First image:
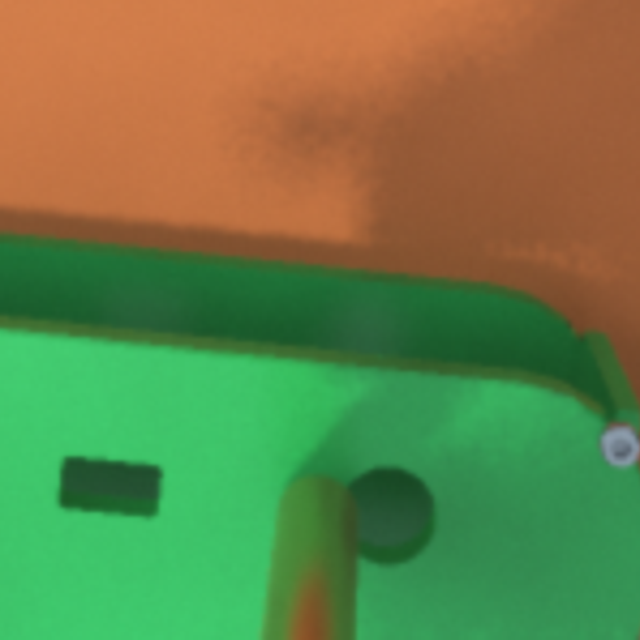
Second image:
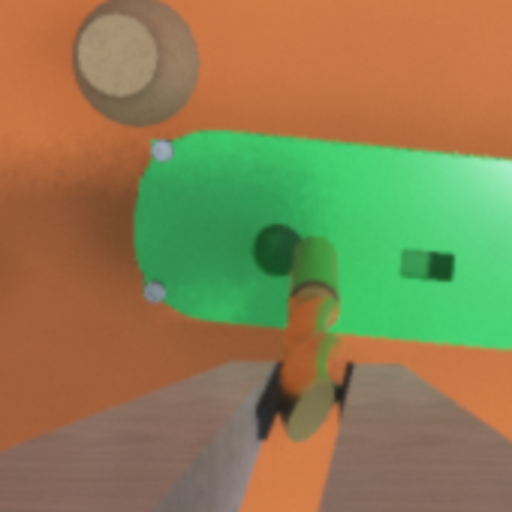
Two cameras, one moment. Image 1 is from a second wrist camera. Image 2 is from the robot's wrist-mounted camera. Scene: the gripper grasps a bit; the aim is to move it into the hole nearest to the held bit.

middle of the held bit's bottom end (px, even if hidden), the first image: x=318, y=514
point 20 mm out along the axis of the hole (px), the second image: x=268, y=260
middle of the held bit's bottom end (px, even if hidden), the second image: x=315, y=256
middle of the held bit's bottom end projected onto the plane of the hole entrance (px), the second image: x=315, y=255
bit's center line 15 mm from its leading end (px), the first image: x=313, y=577

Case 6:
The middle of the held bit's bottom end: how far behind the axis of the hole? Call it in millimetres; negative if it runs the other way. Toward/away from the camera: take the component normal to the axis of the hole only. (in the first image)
-1.7

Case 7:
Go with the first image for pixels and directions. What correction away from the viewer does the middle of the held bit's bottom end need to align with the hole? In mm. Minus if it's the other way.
1.7

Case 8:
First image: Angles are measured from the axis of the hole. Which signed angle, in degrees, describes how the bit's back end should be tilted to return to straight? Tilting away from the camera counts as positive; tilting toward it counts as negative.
+6°

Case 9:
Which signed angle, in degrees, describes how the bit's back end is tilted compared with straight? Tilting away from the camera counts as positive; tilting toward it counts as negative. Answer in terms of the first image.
-6°
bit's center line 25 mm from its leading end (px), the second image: x=314, y=281
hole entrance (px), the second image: x=278, y=251
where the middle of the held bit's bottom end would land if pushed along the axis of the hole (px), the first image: x=317, y=506

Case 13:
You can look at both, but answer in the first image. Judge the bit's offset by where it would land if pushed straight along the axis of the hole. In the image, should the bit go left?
No
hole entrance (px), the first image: x=387, y=515
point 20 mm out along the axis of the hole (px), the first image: x=400, y=620

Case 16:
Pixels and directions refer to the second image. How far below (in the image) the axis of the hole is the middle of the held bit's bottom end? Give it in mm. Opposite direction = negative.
1.1

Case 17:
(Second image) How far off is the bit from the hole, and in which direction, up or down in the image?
1.1 mm down

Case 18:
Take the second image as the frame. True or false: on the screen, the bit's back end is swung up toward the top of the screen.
False

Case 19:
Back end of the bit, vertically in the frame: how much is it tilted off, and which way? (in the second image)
5°, down
